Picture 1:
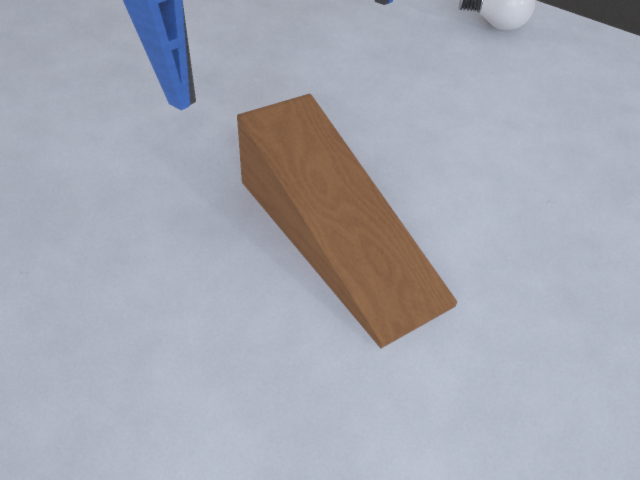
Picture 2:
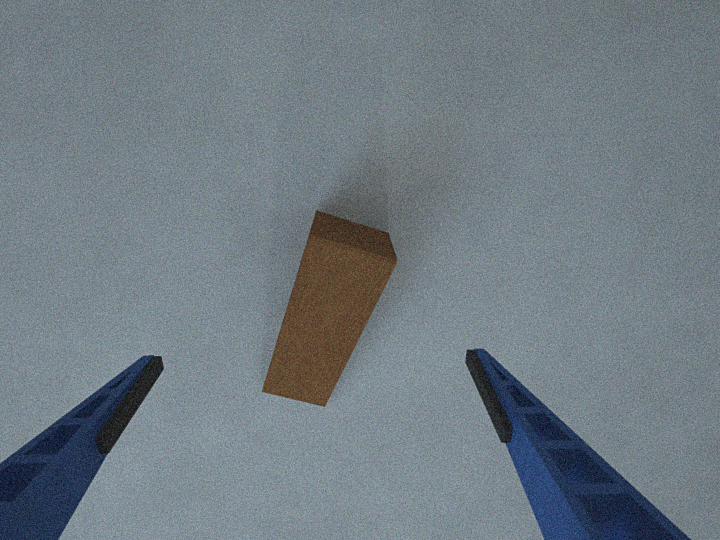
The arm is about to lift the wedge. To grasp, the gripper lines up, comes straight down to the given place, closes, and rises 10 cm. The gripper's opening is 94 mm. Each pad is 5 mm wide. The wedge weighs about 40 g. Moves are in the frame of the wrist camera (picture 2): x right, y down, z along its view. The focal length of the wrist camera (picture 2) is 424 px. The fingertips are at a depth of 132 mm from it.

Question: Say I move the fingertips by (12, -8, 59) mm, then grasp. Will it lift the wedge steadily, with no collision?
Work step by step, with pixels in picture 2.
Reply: Open fingertips: (252, 316) and (460, 312)
Their height above the table: 15 mm
Way in: clear.
The fingers overlap it by 9 mm from their tips.
Width at the pads: 35 mm
Once gripped, the pads press on it about 10° from head-on.
Weight: about 40 g
Center of mass: (328, 302), 5 mm horizontally from the middle of where it's gripped
The pads can hold that.
Answer: Yes

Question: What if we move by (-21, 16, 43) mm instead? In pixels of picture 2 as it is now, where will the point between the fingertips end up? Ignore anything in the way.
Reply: (275, 375)

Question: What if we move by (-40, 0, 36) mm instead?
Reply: (225, 339)
